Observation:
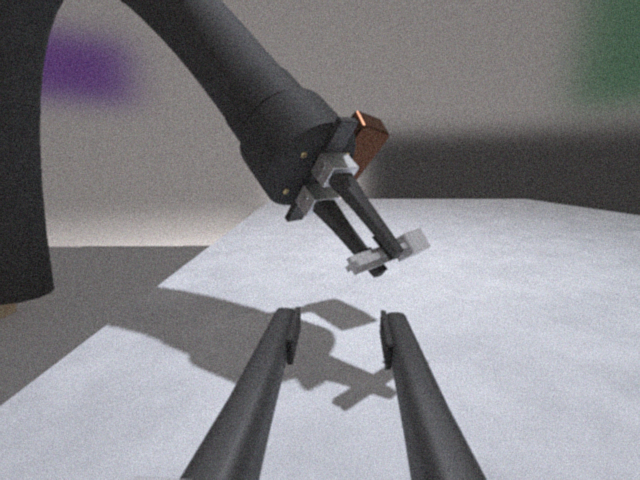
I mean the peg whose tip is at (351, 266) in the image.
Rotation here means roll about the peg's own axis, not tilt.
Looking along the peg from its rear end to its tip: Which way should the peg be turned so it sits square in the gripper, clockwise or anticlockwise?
clockwise
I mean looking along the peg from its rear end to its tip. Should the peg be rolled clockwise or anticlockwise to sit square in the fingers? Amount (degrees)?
clockwise, 15 degrees
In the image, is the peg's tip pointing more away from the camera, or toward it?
toward
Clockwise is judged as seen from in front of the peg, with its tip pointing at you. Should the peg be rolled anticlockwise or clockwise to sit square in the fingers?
anticlockwise
